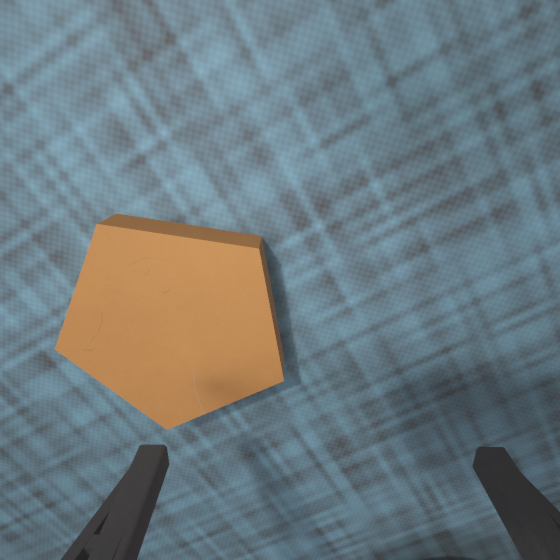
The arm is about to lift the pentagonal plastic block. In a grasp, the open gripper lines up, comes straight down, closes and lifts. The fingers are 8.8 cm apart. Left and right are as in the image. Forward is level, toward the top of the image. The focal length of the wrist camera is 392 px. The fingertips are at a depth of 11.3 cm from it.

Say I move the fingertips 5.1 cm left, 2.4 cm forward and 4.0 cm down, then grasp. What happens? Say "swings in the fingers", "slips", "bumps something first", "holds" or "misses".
holds
